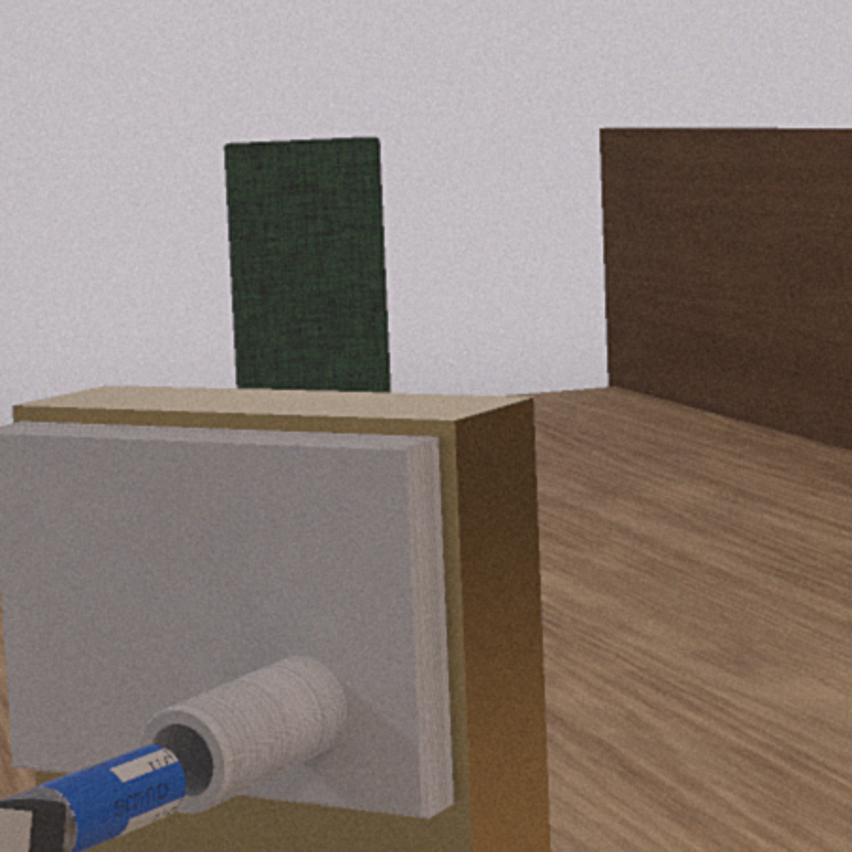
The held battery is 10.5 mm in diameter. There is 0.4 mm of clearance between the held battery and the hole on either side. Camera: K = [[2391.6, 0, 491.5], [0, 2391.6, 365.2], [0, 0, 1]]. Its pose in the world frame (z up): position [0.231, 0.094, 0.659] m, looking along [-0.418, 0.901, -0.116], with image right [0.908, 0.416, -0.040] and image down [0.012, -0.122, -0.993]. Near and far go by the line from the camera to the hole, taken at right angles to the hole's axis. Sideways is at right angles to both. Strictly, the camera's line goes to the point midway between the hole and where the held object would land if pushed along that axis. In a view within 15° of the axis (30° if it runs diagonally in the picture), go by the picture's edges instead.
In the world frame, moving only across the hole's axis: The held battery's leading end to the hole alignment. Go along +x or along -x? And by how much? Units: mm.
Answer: -x, 3 mm
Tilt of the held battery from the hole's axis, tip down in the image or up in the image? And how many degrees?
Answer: down, 2°
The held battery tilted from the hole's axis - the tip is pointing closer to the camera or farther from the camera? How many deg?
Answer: closer, 2°
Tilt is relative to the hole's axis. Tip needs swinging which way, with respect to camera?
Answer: Away from the camera.
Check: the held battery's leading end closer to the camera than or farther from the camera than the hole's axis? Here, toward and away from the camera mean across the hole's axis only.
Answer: closer
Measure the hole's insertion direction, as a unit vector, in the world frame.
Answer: [0.05, 1.00, 0.00]
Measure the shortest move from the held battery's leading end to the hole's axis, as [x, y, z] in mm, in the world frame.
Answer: [-3.0, 0.2, -0.3]
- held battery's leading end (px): (158, 779)
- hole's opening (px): (181, 761)
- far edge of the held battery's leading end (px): (134, 791)
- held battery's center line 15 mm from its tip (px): (90, 806)
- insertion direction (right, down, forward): [0.47, -0.12, 0.88]
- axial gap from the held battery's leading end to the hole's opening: 10 mm
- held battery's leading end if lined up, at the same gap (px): (141, 779)
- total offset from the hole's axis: 3 mm
